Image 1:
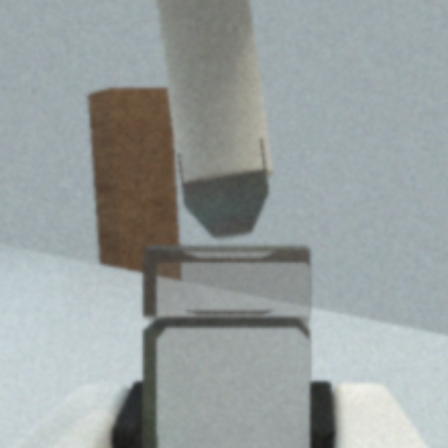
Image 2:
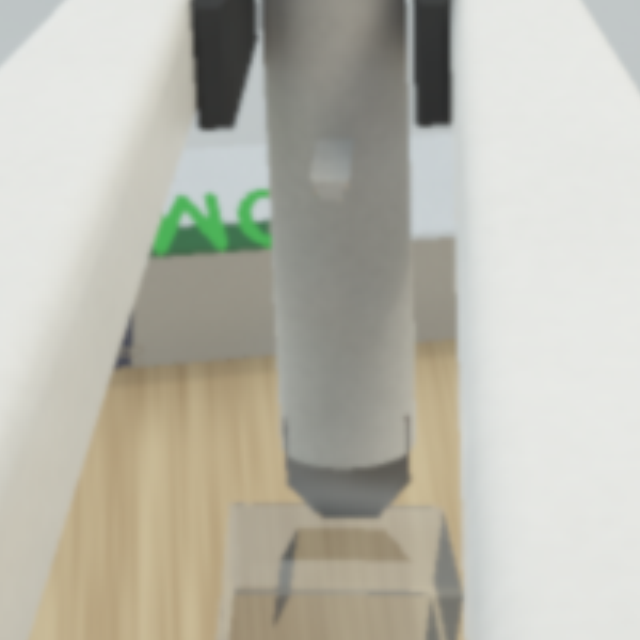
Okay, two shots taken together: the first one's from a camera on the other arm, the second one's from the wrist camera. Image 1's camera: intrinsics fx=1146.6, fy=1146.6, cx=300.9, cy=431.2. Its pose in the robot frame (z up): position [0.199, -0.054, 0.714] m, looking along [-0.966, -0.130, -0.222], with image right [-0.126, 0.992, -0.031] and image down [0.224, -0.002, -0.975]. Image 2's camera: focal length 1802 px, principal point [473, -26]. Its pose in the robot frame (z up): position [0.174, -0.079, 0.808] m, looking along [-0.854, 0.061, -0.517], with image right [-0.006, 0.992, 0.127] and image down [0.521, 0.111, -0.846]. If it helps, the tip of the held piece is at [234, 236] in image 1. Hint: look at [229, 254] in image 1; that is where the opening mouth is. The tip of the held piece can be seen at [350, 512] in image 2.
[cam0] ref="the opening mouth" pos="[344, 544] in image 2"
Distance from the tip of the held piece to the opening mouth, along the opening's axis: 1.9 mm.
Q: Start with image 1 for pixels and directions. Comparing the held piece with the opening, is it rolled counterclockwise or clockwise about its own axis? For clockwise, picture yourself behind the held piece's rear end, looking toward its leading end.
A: Clockwise
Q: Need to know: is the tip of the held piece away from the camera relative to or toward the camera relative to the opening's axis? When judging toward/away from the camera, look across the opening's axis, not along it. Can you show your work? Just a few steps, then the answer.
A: Image 1: leading end at [234, 236], opening at [229, 254]
Image 2: leading end at [350, 512], opening at [344, 544]
Let g be the gap along the axis, d the offset away from image 1's camera, and s the offset to the right in image 1
s ≈ 0.4 mm
In image 1 it looks 1.7 mm out along the axis: 0.99 g - 0.17 d = 1.7
In image 2 it looks 2.2 mm out along the axis: 0.82 g + 0.56 d + 0.13 s = 2.2
Solving: g = 1.9 mm, d = 1.1 mm
=> Away
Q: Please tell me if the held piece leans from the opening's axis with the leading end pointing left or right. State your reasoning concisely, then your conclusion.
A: Leading end at [234, 236]
20 mm back along its center line: [208, 40]
If it were straight, that would be at [234, 38]
The difference has a component of 26.4 px left
At about 9.99 px/mm, that's 26.4 / 9.99 = 2.6 mm
Its rear end leans asin(2.6 / 20) = 7° that way, so its leading end points right
=> Right
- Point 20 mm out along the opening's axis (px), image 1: [230, 53]
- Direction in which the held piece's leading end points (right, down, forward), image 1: [0.13, 0.99, -0.02]
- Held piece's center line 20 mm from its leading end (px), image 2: [342, 258]
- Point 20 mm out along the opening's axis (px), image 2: [374, 291]
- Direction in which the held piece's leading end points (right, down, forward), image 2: [0.01, 0.95, 0.31]
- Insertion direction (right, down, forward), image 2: [-0.12, 0.95, 0.30]
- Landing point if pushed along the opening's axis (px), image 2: [348, 535]
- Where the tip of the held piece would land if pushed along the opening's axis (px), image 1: [234, 256]
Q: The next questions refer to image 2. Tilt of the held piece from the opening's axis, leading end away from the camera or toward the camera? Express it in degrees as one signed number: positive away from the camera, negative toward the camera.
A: 1
